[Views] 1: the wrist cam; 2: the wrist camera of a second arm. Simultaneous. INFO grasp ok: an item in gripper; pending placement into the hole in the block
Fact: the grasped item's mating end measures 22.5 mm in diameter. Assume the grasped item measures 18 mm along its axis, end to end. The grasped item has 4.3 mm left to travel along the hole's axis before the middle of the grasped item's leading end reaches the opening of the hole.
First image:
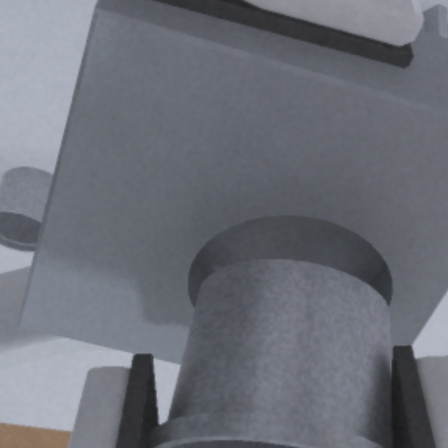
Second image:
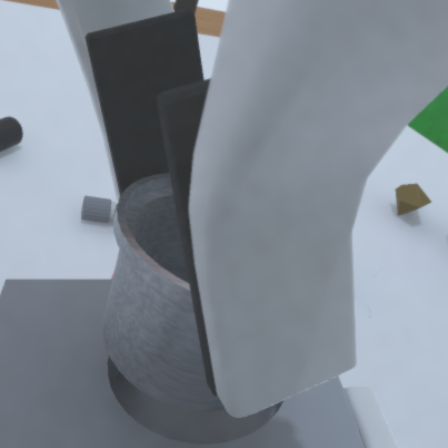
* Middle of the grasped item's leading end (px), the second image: (182, 339)
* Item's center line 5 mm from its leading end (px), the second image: (192, 311)
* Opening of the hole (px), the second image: (197, 361)

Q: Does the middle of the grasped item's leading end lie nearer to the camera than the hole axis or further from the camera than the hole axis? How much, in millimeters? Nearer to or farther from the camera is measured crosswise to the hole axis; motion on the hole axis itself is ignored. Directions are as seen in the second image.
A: 0.3 mm nearer
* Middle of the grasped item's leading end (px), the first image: (293, 308)
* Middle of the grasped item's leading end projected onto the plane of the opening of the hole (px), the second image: (182, 362)
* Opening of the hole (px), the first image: (289, 290)
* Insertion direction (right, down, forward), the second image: [0.00, 0.92, 0.40]
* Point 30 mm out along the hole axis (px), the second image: (205, 173)

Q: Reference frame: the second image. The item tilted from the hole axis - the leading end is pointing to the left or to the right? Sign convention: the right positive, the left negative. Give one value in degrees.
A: -14
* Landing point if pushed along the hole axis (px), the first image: (294, 278)
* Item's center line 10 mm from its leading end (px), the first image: (283, 397)

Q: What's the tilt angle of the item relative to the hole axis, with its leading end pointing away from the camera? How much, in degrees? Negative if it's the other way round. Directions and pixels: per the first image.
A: -13

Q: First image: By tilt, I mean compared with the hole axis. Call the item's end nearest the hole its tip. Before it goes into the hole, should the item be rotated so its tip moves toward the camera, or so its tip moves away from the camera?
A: It should be rotated so its tip moves away from the camera.

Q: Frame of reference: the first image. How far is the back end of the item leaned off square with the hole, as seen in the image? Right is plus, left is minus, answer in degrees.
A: -5°

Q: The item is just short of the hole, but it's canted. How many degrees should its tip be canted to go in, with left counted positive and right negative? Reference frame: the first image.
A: +5°
